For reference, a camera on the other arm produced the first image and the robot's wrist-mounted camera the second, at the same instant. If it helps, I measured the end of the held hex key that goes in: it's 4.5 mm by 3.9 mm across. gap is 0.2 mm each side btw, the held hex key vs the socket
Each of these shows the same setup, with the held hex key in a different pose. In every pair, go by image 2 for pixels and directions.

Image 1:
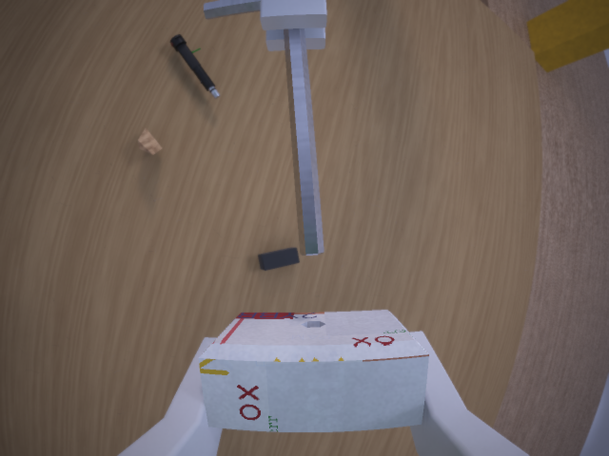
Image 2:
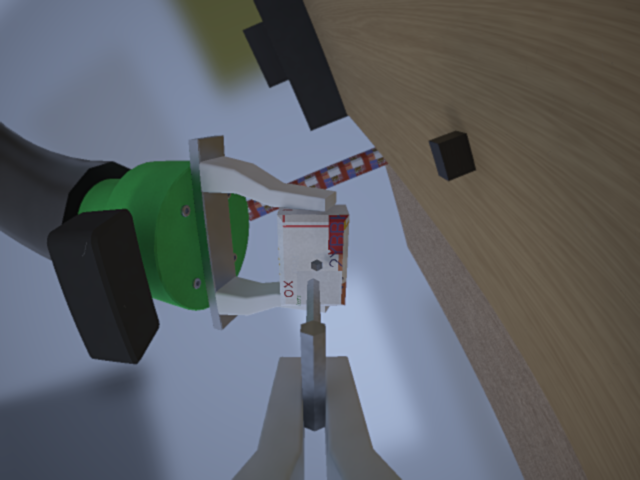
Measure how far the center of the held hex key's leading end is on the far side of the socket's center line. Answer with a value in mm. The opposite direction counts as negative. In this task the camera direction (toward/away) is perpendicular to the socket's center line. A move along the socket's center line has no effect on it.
0.0
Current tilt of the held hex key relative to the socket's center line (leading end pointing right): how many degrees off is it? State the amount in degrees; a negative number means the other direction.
0
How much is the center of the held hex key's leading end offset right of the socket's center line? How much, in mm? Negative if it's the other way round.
-1.4
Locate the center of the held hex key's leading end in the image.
(313, 283)
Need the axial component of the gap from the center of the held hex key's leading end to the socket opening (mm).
14.0 mm

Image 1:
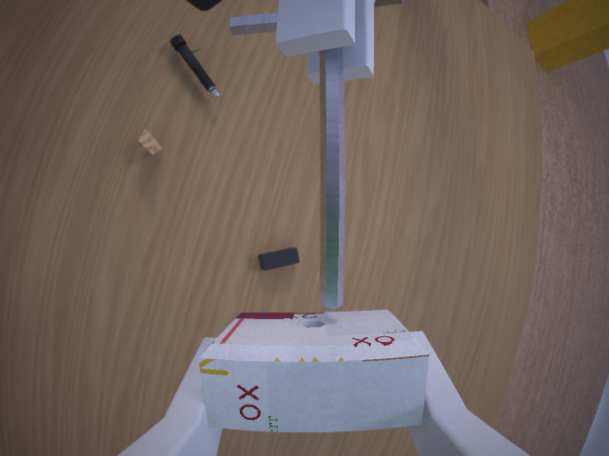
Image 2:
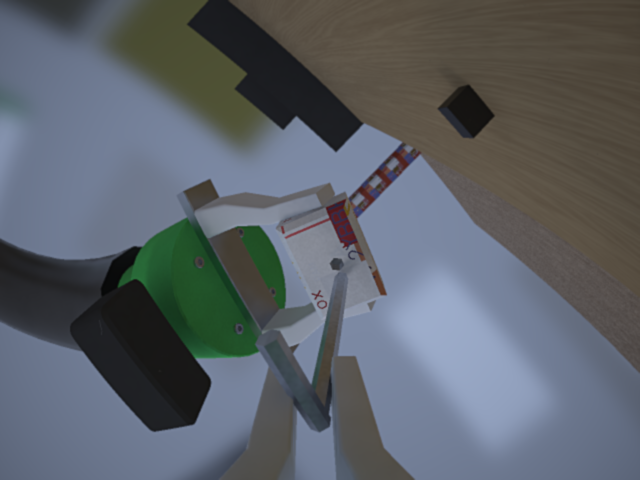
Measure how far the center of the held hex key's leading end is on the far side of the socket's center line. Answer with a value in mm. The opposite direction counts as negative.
3.3
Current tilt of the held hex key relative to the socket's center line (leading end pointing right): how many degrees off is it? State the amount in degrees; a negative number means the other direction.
6
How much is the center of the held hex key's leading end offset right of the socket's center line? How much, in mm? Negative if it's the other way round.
1.4
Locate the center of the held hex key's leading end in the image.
(341, 277)
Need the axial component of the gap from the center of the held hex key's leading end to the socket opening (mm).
3.7 mm

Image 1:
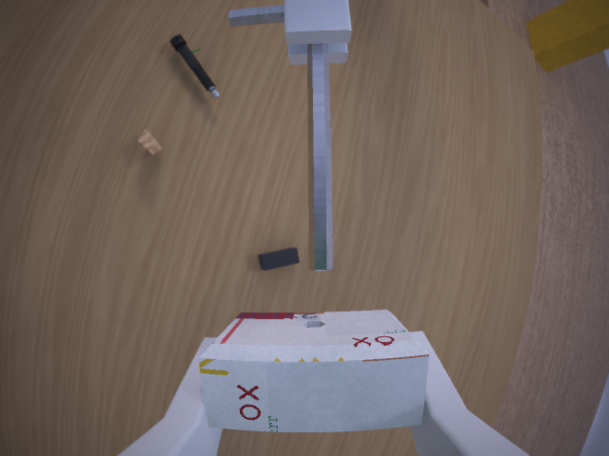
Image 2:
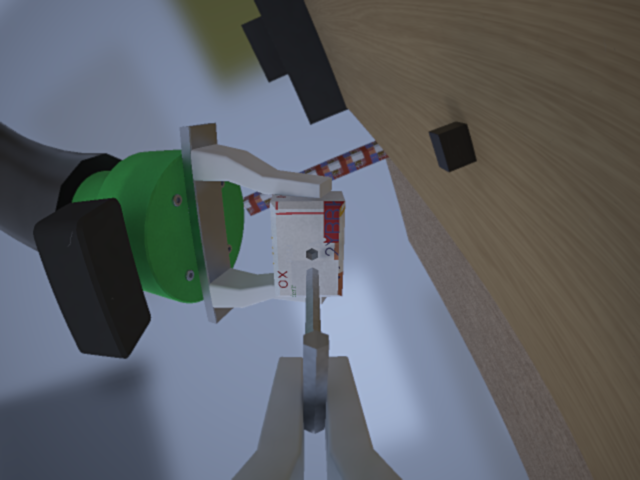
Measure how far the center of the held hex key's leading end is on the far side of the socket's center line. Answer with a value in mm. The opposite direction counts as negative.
1.6
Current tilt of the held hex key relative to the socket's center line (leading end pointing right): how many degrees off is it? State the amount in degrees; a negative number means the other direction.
0
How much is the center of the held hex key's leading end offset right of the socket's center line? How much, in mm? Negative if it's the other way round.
0.1
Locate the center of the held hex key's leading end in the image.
(312, 272)
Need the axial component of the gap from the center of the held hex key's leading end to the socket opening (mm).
10.9 mm

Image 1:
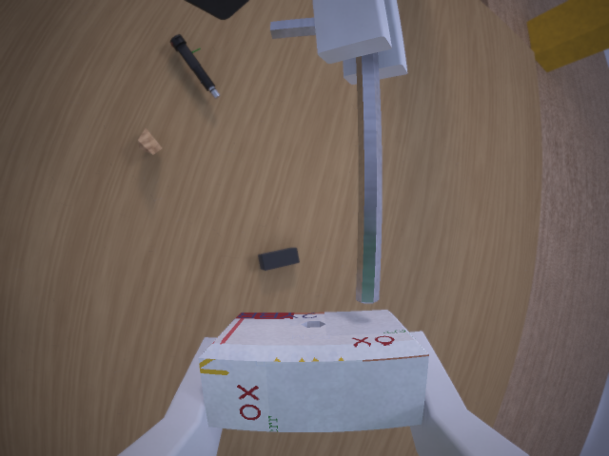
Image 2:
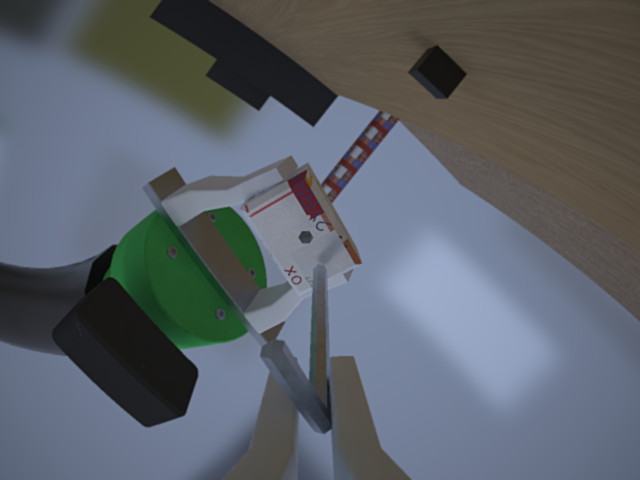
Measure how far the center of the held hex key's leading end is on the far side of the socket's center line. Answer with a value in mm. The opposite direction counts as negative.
9.6
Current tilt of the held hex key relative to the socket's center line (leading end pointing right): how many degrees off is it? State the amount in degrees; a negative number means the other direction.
2
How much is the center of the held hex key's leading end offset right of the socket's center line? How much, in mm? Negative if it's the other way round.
4.5
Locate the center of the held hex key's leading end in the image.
(320, 269)
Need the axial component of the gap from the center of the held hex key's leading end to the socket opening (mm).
4.6 mm

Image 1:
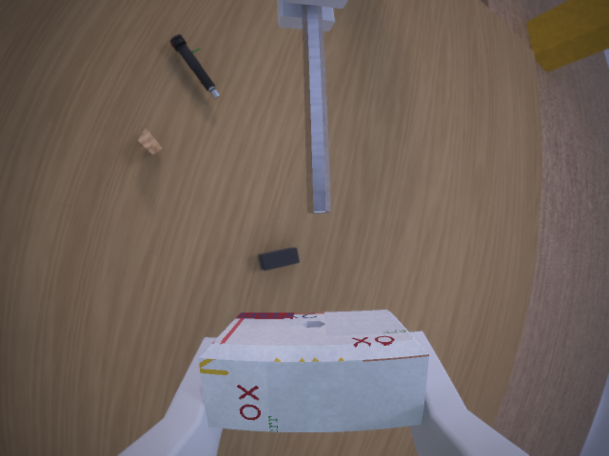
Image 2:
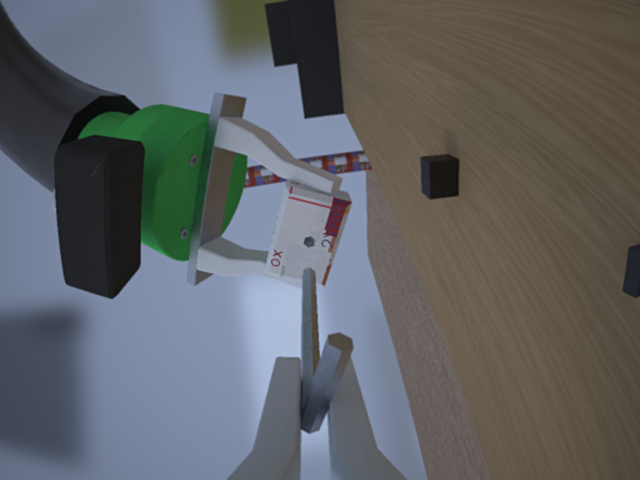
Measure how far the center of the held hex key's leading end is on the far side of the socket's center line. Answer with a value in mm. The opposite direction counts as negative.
1.5
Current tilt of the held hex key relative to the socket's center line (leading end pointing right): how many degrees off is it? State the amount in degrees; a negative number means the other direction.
0
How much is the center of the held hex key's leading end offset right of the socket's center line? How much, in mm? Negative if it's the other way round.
-0.5
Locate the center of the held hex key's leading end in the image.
(308, 273)
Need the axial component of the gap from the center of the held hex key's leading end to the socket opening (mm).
21.8 mm
